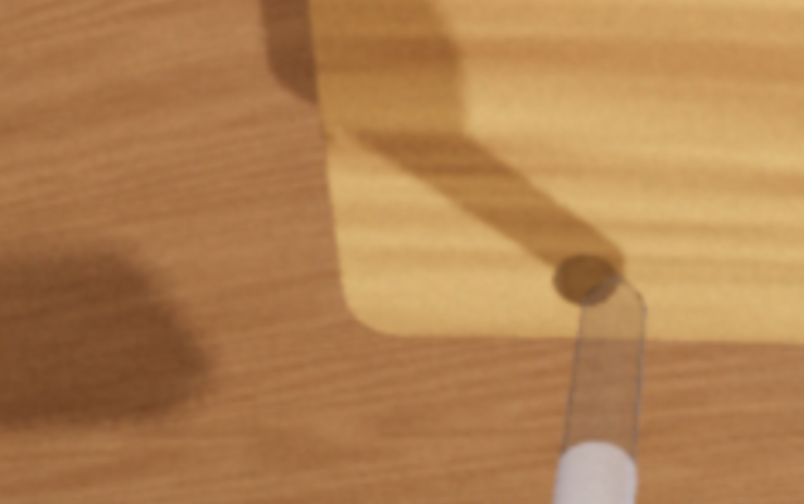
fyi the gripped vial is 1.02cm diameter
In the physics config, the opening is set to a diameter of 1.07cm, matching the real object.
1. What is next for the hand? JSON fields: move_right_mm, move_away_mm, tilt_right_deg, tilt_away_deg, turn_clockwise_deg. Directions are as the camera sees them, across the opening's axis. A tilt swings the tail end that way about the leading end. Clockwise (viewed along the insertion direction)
{"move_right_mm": -5.2, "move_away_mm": 0.6, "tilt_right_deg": 3, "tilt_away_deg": 5, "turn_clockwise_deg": 0}
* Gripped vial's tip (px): (617, 279)
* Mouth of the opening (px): (585, 280)
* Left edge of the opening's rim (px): (552, 279)
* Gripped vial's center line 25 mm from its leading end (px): (607, 369)
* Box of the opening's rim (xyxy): [552, 254, 617, 306]
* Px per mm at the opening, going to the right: 6.2

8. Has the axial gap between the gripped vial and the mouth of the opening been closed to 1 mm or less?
Yes
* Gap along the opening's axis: 0.03 cm
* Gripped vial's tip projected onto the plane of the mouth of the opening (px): (617, 278)
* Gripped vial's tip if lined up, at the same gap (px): (585, 281)
